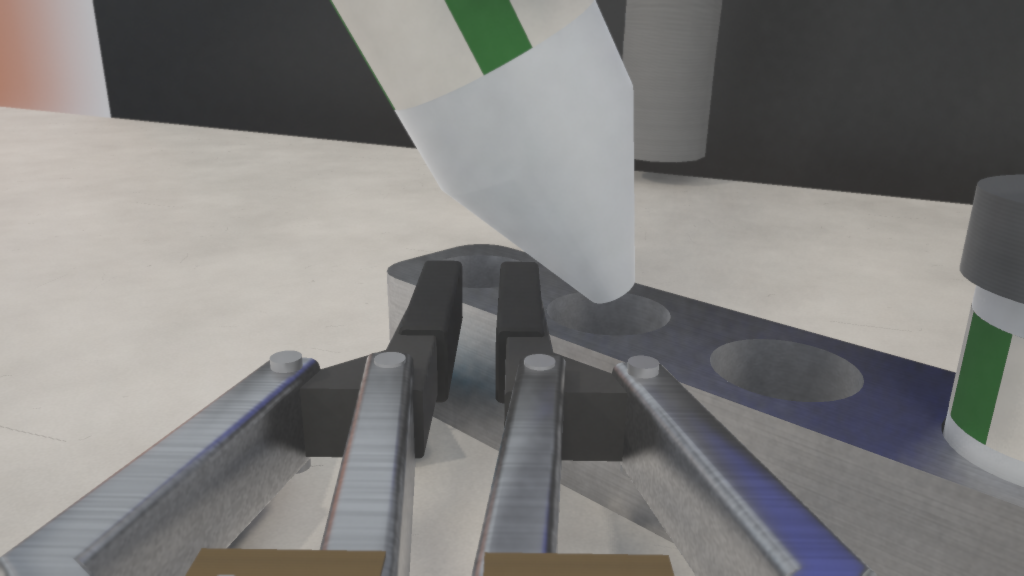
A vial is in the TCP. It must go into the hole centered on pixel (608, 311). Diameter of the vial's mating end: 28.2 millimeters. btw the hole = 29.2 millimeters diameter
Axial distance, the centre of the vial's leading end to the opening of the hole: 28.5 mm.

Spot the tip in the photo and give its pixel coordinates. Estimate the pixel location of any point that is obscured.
(612, 288)

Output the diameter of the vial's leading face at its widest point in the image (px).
49 px

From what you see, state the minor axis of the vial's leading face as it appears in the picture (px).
22 px

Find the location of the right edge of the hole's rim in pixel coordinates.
(670, 315)

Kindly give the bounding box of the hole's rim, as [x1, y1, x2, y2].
[546, 291, 670, 335]

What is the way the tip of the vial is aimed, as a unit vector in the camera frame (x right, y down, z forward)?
[0.46, 0.80, 0.39]

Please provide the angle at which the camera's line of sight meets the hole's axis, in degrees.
69°

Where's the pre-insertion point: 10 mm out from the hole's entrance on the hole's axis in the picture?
(610, 271)

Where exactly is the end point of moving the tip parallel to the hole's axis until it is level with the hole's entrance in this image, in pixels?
(602, 460)

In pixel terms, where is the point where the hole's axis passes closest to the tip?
(614, 193)

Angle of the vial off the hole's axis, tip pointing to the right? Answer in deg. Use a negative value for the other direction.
27

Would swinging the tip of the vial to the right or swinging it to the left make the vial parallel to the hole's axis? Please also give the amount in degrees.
left, 27°

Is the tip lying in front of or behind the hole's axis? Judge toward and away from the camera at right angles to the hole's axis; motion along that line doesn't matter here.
in front

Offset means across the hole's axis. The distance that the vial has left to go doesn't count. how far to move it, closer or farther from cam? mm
farther, 65.6 mm

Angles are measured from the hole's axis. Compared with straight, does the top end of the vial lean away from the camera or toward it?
toward

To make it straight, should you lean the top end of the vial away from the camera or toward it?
away
